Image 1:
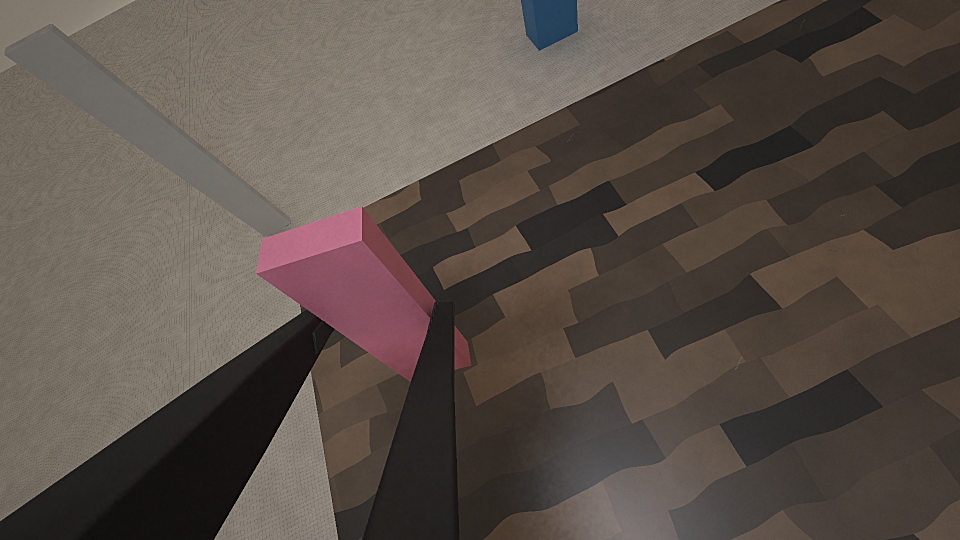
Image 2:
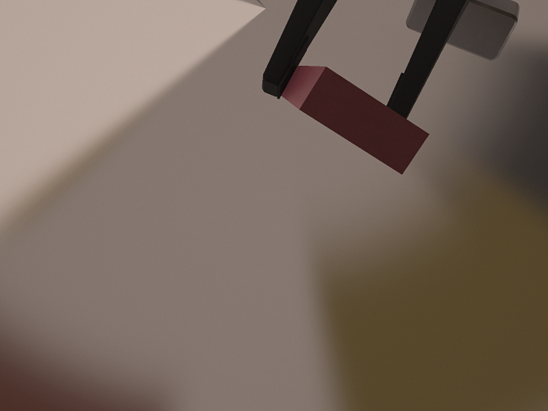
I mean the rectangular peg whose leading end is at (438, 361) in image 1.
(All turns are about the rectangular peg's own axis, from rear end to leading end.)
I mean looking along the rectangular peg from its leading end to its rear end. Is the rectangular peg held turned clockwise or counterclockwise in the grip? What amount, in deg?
clockwise, 10°
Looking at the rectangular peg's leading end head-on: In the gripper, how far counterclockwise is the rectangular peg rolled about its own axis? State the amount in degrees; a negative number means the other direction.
-10
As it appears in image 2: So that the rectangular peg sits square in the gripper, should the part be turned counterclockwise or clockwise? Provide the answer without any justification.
counterclockwise
